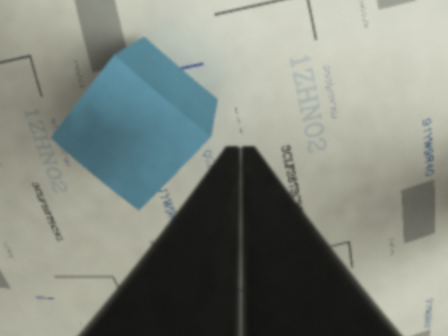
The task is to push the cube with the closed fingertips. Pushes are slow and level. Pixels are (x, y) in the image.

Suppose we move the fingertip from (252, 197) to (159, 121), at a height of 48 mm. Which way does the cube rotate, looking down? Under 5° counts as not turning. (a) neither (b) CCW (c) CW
b
